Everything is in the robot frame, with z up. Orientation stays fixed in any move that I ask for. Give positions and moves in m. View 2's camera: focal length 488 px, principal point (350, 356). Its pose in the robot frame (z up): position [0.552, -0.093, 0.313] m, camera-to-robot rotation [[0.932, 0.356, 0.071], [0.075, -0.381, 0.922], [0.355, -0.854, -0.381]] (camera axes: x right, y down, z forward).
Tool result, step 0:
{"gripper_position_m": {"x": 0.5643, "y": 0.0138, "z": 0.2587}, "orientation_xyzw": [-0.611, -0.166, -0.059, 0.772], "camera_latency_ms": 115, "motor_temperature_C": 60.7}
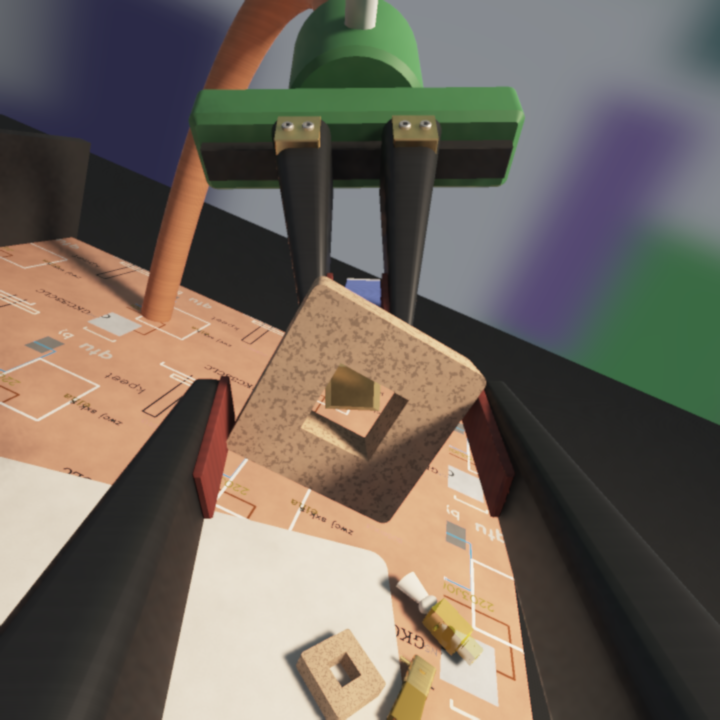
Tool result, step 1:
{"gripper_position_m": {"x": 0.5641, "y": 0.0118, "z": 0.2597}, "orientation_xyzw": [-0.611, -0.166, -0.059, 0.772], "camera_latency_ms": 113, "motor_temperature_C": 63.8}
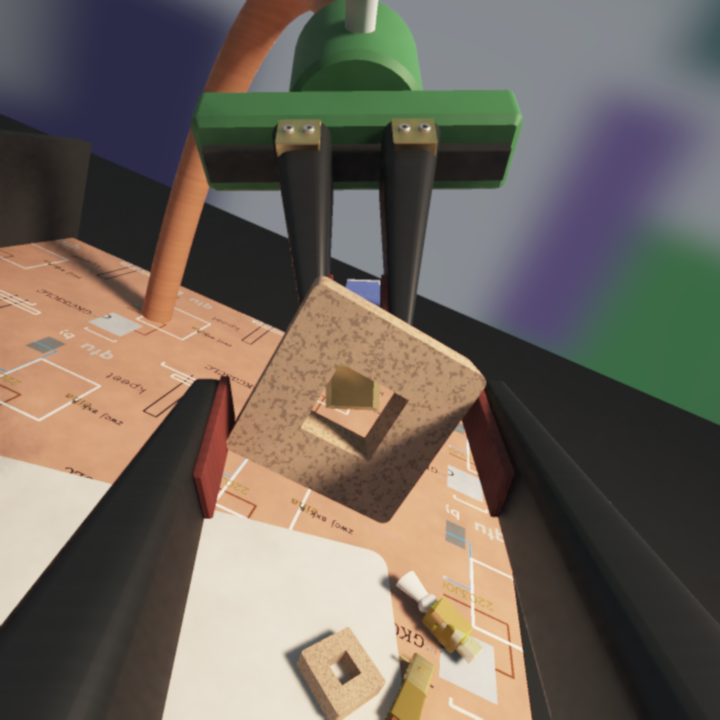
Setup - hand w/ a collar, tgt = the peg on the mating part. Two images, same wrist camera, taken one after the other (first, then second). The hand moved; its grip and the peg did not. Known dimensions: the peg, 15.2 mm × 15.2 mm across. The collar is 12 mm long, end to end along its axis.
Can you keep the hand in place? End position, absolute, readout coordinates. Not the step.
{"x": 0.5641, "y": 0.0118, "z": 0.2597}
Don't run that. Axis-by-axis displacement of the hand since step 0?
{"x": -0.0002, "y": -0.0020, "z": 0.0010}
